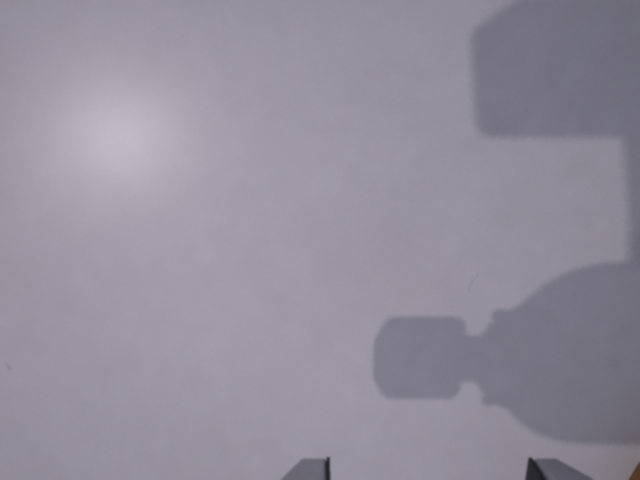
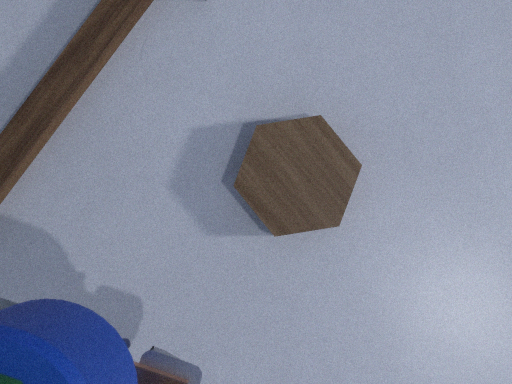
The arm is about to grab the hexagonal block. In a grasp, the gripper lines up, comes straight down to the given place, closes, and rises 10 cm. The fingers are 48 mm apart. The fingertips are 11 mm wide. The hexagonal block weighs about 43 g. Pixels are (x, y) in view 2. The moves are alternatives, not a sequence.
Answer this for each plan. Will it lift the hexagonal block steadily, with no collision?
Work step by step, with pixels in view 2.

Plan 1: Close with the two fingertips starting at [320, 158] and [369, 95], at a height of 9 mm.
Way in: a finger hits the hexagonal block at [314, 151].
Answer: No.

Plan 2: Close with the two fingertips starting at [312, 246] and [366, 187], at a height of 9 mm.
Way in: clear.
The fingers overlap it by 10 mm from their tips.
They meet a corner or a slope.
That's too steep for friction to hold.
Answer: No.
